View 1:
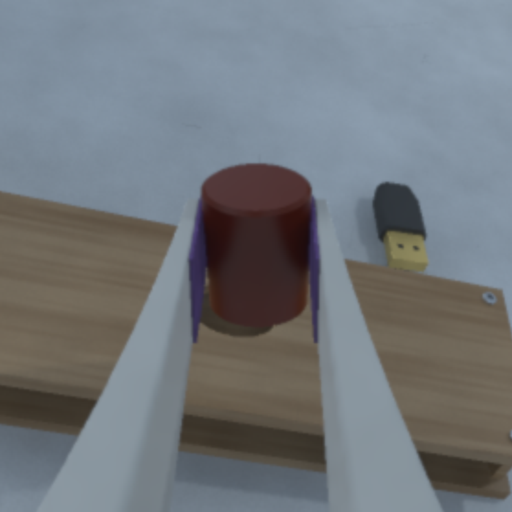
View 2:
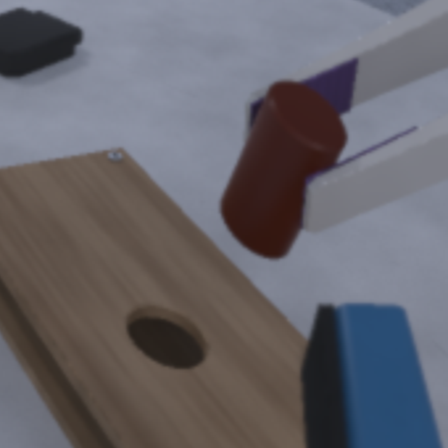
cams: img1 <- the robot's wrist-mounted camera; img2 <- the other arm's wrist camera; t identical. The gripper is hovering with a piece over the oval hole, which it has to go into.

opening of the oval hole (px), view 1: (233, 308)
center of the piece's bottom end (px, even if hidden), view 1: (258, 302)
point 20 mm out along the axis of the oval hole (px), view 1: (253, 256)
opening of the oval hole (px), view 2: (167, 334)
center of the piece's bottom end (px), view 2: (254, 225)
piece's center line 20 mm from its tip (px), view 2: (285, 162)
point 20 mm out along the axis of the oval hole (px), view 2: (180, 264)
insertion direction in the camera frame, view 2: [-0.11, 0.88, 0.46]
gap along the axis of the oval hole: 26 mm
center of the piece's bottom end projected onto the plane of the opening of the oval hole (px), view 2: (234, 315)
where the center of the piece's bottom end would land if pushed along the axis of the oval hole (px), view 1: (231, 369)
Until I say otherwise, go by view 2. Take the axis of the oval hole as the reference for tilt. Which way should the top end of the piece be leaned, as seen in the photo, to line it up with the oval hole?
Left
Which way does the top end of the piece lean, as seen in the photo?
Right
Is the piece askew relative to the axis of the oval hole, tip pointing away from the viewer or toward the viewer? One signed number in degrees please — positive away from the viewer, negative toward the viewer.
12
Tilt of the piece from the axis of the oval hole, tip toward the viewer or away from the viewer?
away
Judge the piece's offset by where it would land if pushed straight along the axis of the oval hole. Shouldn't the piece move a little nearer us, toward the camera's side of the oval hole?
Yes
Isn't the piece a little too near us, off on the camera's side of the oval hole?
No
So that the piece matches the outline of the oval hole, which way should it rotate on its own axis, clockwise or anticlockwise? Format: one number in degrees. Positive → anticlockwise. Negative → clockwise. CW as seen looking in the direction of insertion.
-1
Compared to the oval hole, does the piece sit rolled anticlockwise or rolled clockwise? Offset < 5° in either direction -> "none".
none
